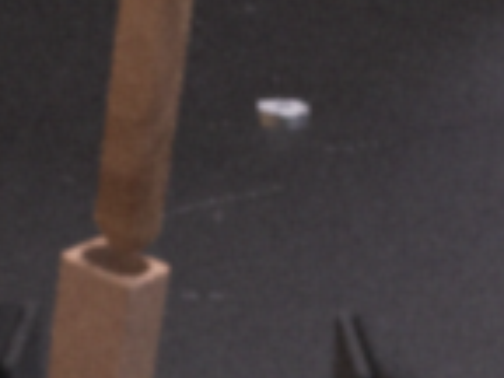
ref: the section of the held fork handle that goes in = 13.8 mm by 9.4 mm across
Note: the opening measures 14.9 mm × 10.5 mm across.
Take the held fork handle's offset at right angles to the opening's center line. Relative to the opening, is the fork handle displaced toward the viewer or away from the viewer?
Away from the viewer
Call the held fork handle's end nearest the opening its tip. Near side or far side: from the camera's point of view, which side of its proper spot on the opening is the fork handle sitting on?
Far side
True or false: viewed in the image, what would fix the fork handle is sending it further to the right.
False
